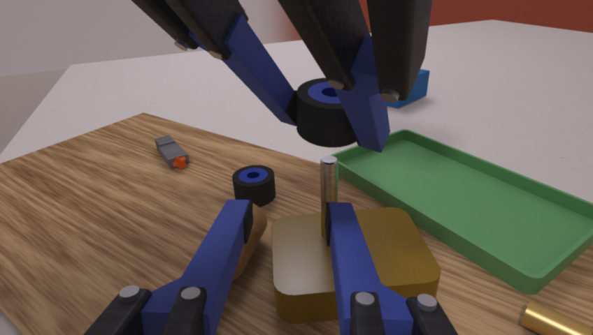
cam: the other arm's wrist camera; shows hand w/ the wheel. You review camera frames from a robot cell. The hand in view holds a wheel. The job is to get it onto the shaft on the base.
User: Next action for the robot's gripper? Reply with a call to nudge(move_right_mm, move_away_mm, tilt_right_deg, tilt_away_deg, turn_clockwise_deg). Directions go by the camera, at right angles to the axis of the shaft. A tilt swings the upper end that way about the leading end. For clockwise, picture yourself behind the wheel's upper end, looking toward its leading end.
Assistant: nudge(-0.2, 3.2, -3, 8, 0)
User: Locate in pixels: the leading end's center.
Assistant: (329, 129)
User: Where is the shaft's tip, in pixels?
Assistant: (329, 159)
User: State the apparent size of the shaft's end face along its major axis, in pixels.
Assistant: 15 px
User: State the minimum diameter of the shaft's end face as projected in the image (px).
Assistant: 7 px
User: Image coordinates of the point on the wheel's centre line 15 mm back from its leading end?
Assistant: (332, 99)
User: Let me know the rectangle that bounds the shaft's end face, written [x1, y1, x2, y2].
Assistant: [321, 155, 336, 162]
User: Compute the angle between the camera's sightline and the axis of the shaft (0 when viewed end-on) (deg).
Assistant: 62.0°
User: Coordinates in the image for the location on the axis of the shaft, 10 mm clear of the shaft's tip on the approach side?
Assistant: (329, 140)
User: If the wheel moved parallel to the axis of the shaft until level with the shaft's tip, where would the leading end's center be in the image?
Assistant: (329, 162)
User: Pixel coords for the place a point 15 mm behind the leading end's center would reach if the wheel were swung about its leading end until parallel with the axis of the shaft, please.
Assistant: (329, 98)
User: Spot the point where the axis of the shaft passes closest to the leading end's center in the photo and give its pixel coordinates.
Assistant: (329, 127)
